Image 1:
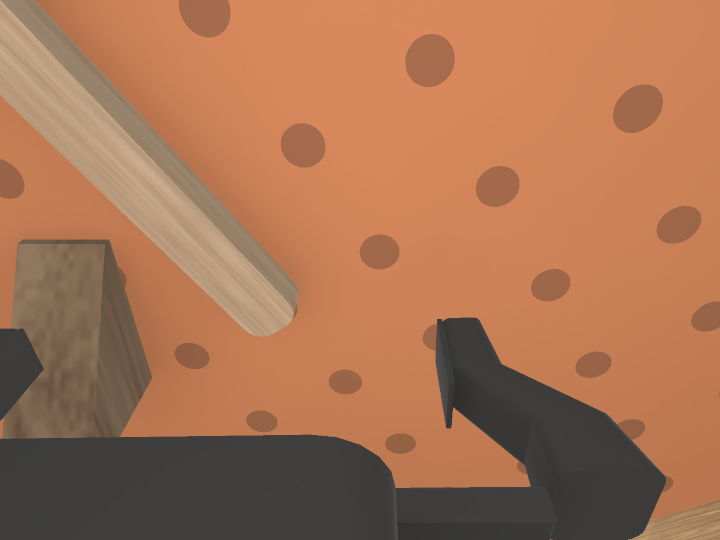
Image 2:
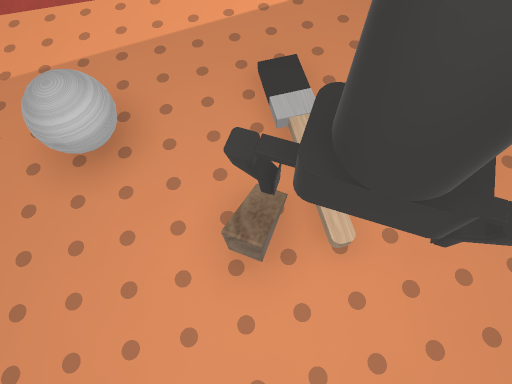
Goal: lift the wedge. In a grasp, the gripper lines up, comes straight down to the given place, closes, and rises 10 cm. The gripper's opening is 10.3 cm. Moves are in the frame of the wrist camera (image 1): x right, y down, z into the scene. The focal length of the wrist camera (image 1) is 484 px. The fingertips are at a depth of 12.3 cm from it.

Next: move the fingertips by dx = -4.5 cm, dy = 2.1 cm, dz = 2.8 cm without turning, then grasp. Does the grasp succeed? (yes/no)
yes

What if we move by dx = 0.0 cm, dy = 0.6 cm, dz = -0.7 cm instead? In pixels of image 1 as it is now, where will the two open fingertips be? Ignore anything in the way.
(16, 379) and (440, 371)

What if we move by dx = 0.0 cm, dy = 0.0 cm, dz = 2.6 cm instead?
(90, 335) and (422, 327)

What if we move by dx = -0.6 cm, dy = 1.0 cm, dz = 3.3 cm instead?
(83, 364) and (399, 358)

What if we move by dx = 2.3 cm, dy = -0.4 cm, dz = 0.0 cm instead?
(125, 331) and (529, 322)
